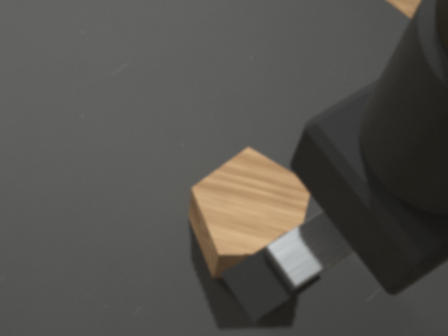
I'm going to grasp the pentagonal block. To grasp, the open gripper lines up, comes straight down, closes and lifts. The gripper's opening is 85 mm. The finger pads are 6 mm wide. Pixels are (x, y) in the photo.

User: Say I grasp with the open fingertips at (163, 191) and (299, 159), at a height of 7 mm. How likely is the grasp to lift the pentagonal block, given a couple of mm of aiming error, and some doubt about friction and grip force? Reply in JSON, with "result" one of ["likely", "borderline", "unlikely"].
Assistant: {"result": "unlikely"}
